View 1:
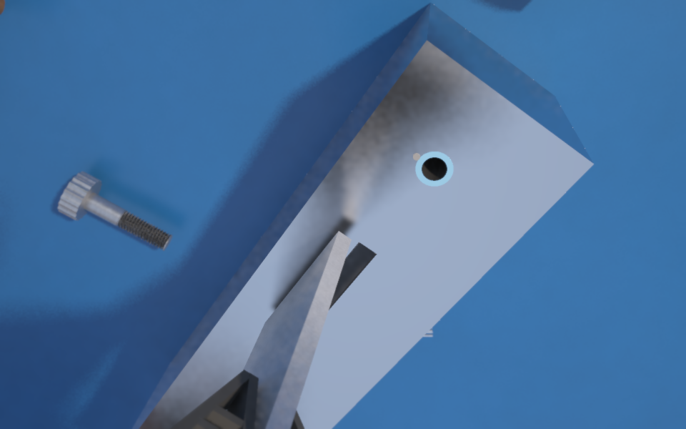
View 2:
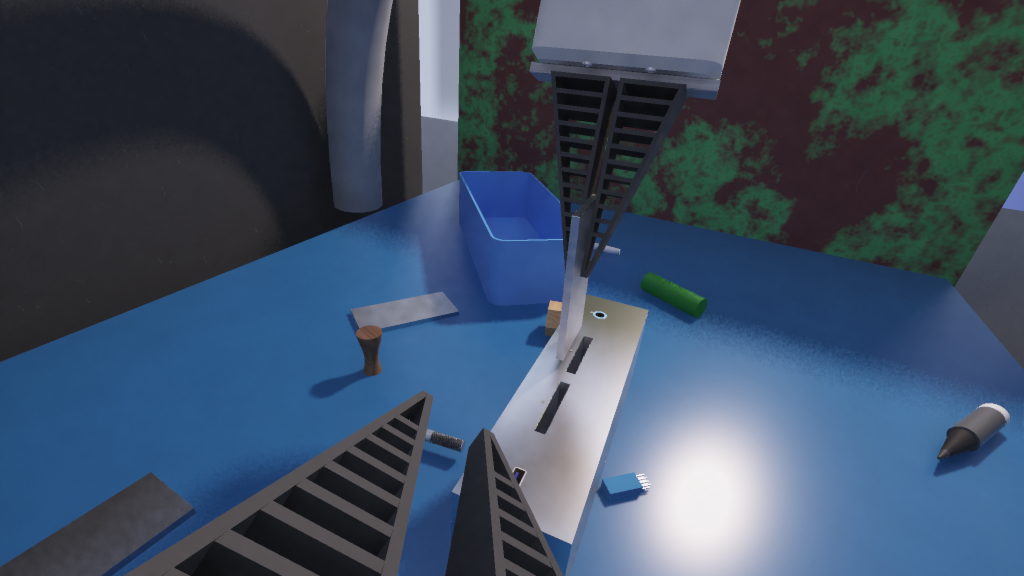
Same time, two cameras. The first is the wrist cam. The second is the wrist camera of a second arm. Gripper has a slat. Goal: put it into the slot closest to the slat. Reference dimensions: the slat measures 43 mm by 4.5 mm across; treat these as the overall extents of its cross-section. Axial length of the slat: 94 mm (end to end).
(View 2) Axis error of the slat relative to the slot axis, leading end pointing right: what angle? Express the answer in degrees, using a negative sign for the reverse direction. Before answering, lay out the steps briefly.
Leading end at [569, 341]
50 mm back along its center line: [577, 274]
If it were straight, that would be at [580, 273]
The difference has a component of 2.1 px left
At about 1.66 px/mm, that's 2.1 / 1.66 = 1.3 mm
Its rear end leans asin(1.3 / 50) = 1° that way, so its leading end points right
Answer: 1
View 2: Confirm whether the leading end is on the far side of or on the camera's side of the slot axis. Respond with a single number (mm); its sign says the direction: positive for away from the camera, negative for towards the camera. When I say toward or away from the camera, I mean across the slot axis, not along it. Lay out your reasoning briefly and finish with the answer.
View 2: leading end at [569, 341], slot at [580, 353]
View 1: leading end at [306, 282], slot at [326, 296]
Let g be the gap along the axis, d the offset away from view 2's camera, and s the offset to the right in view 2
s ≈ -8.1 mm
In view 2 it looks 6.3 mm out along the axis: 0.82 g + 0.58 d + 0.01 s = 6.3
In view 1 it looks -2.3 mm out along the axis: 0.58 g - 0.8 d + 0.13 s = -2.3
Solving: g = 4.4 mm, d = 4.8 mm
Answer: 4.8
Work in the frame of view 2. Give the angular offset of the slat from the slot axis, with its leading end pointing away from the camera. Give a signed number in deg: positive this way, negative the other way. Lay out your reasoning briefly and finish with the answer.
If it were straight, the slat would be seen about 56° from end-on
It's seen about 55° from end-on
Its rear end leans 56 - 55 = 1° towards the camera, so its leading end points away from the camera
Answer: 1
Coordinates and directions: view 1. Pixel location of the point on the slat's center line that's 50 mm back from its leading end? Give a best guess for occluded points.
[258, 399]
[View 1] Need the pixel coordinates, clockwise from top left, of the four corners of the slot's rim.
[359, 243], [375, 254], [297, 344], [283, 335]
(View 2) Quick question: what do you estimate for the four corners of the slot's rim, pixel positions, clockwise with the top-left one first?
[584, 335], [592, 337], [574, 373], [565, 371]
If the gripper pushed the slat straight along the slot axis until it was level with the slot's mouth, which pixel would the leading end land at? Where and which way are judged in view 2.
[568, 347]
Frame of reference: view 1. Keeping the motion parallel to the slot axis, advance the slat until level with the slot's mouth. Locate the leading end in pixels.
[308, 275]
